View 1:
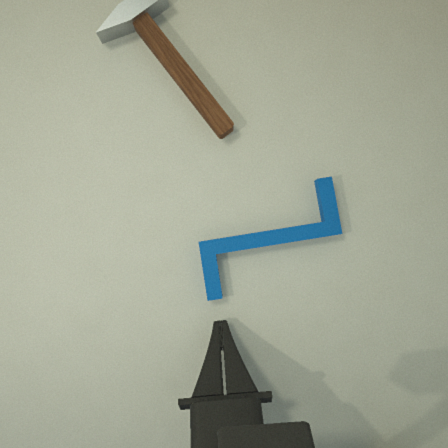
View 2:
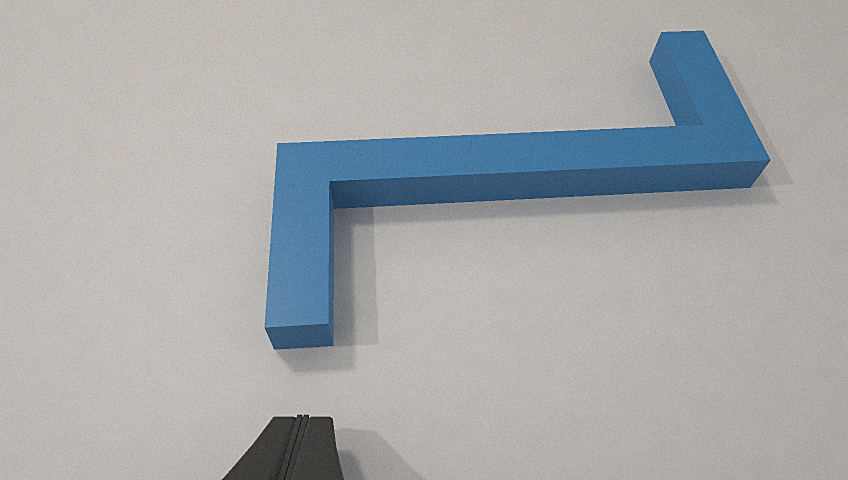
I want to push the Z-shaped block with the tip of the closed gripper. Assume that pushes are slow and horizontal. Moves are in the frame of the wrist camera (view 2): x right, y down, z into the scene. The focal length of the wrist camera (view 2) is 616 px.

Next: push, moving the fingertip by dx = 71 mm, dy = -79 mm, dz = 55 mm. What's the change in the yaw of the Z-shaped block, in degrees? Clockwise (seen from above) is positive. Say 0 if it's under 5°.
0

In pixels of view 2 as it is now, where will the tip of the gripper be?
(547, 142)
